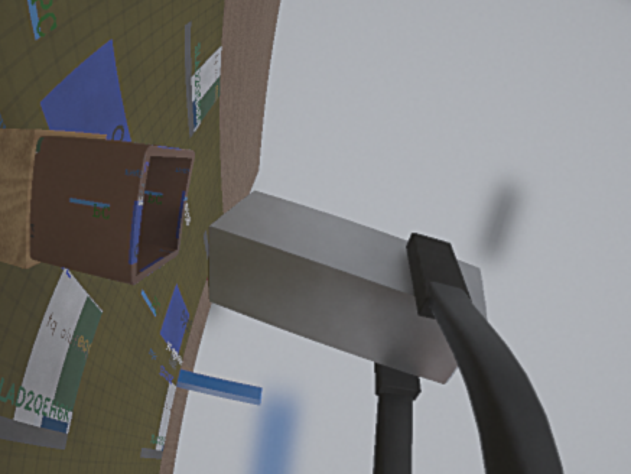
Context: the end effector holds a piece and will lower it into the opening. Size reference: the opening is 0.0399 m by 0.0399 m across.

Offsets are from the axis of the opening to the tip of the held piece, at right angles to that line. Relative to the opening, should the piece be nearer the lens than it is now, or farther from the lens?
Nearer
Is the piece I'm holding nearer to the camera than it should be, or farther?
It's farther than it should be.
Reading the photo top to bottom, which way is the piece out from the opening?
Toward the bottom
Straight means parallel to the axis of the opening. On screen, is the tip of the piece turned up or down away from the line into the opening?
up
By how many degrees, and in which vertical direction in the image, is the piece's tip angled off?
6° up
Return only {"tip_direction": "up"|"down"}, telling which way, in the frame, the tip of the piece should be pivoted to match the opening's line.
{"tip_direction": "down"}
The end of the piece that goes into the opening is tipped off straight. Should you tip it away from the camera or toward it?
toward
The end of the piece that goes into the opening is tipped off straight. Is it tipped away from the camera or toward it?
away
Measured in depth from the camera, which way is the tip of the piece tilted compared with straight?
Away from the camera
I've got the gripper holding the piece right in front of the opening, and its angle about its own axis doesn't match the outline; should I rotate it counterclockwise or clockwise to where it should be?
Rotate it 20° clockwise.
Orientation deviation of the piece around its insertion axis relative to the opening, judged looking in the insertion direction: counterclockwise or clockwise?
counterclockwise
